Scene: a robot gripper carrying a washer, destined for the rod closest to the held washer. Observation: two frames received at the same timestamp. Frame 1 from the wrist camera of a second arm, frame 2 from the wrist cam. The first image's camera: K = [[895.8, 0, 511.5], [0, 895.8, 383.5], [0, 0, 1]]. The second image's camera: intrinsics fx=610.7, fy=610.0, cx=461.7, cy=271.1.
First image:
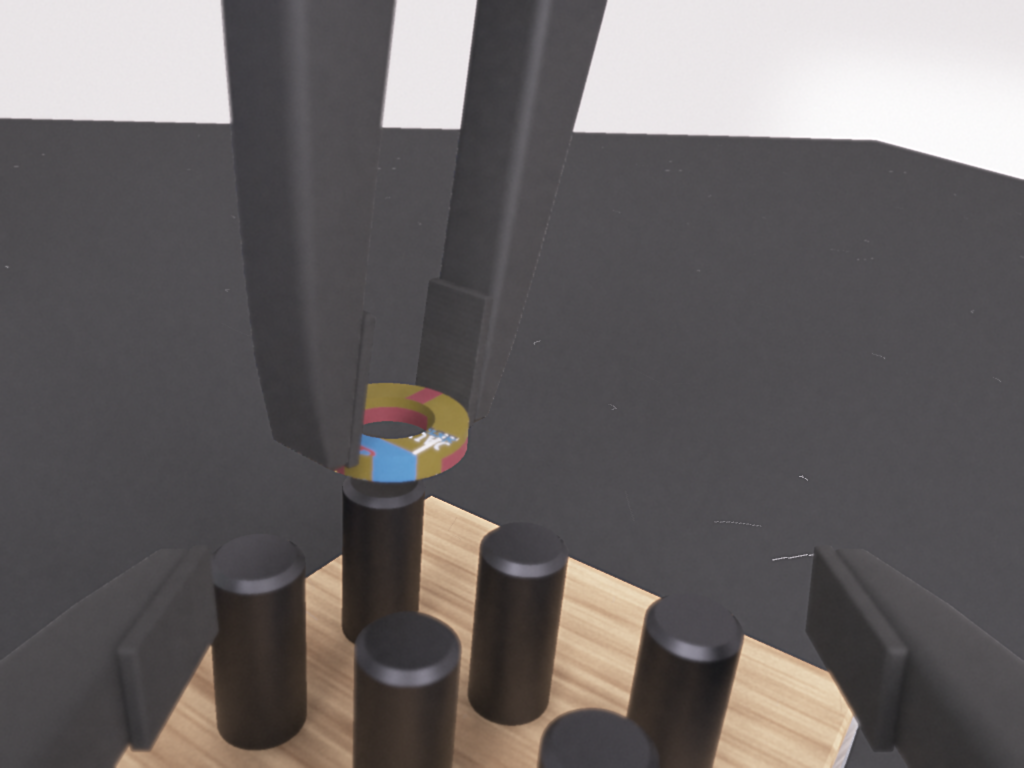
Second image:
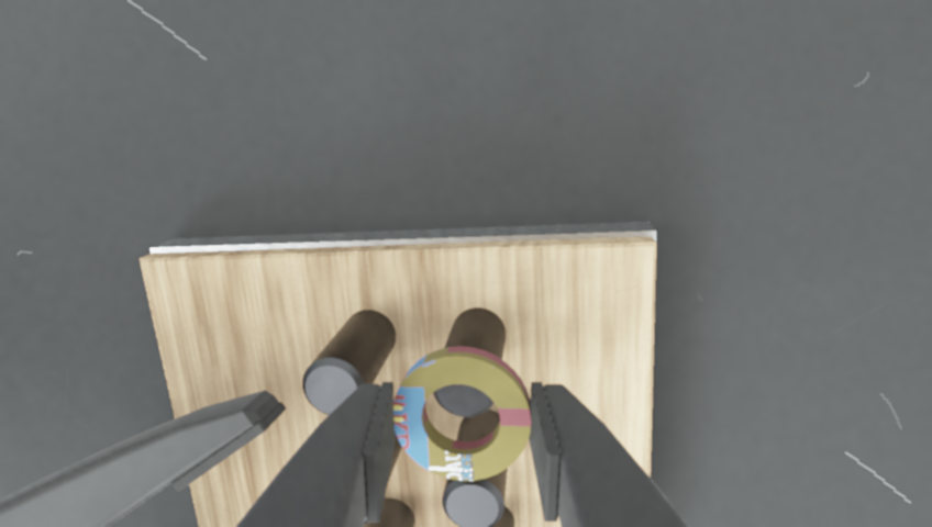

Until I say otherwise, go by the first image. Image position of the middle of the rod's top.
(384, 480)

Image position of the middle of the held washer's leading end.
(389, 441)

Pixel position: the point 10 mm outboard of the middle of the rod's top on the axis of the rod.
(385, 432)

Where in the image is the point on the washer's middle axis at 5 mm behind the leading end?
(389, 417)

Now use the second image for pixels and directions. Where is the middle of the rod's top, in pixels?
(464, 390)

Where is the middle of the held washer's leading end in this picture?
(463, 407)

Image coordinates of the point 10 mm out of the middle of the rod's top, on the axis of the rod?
(458, 413)

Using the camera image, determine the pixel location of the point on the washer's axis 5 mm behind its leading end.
(460, 420)

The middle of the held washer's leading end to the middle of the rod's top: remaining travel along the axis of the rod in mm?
7.7 mm

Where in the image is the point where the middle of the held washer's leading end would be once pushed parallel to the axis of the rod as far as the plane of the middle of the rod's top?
(467, 390)

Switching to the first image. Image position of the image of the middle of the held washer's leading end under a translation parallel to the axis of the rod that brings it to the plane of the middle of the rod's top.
(387, 478)

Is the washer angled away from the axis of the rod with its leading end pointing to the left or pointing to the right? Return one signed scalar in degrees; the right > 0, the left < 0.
0
